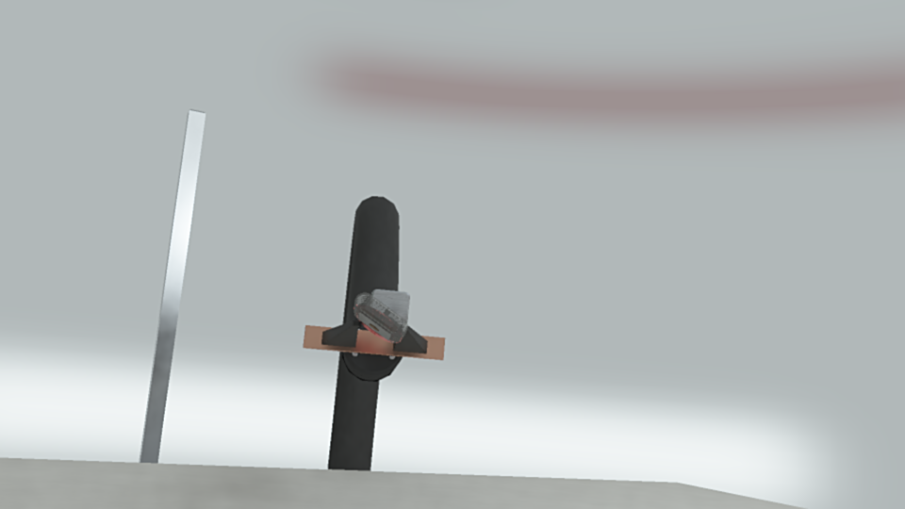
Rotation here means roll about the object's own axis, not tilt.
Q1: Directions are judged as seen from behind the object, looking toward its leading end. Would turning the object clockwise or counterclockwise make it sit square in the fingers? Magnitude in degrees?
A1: 31° clockwise

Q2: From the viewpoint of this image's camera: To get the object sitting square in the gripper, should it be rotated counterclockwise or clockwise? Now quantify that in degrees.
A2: 31° counterclockwise

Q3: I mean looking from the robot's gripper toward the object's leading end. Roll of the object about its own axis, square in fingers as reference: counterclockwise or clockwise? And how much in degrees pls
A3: 31° counterclockwise
